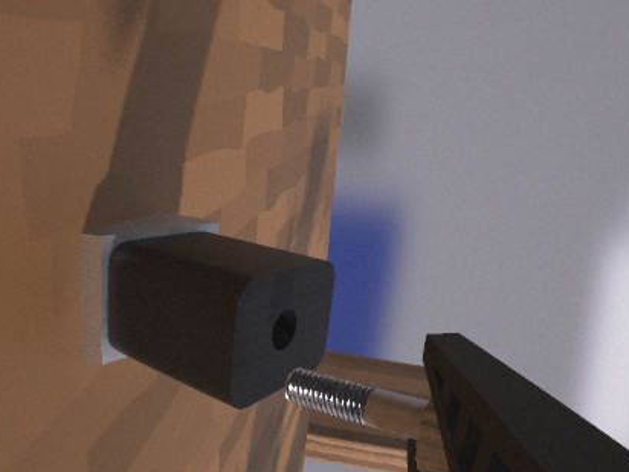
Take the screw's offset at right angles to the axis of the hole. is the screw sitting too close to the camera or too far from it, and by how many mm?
too close to the camera, 2.2 mm

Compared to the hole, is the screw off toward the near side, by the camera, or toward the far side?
Toward the near side, 2.2 mm.

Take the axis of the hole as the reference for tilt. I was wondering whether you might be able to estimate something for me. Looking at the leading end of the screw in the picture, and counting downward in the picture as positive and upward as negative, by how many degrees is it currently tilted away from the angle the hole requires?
+4°

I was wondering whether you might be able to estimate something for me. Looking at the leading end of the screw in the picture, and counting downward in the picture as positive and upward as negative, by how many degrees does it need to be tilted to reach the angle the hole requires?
-4°

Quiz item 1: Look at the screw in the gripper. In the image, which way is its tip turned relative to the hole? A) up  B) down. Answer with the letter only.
B

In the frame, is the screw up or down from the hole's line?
It's down from the line in the frame.

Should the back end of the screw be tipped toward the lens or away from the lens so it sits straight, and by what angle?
Away from the lens, 4°

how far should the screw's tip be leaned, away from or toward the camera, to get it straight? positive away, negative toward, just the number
-4°
